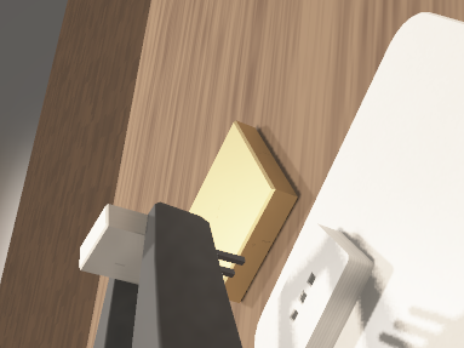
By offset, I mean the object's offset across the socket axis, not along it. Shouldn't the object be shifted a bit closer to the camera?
Yes
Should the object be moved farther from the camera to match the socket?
No
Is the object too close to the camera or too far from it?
Too far
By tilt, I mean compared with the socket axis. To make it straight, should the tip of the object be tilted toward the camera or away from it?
The tip should be tilted 2° toward the camera.
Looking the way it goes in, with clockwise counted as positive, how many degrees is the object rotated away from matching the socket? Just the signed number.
+29
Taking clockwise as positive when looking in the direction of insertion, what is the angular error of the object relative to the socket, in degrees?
29°
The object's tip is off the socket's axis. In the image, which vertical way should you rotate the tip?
Down
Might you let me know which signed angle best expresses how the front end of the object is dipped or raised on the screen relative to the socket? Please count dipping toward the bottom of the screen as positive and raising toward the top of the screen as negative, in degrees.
-3°
